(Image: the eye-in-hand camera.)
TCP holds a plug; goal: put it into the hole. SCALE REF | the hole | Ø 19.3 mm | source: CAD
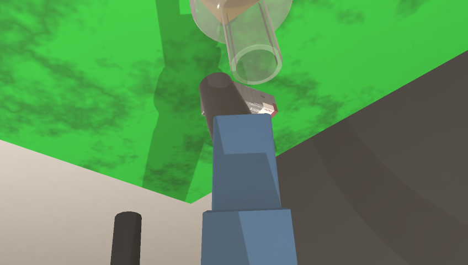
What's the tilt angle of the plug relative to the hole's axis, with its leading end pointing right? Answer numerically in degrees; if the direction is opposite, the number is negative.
-11

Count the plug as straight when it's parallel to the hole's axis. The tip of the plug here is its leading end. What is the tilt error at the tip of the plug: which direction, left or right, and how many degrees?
Left, 11°

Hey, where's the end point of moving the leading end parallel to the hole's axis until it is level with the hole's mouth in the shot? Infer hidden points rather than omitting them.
(214, 73)

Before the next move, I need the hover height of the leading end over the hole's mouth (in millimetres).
7.8

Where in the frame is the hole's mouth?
(256, 66)

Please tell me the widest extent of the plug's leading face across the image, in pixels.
34

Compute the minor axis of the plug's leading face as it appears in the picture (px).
24

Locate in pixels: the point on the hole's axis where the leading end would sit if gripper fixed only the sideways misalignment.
(259, 78)

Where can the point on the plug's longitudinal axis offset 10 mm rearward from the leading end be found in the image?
(222, 101)

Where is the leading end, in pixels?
(215, 85)
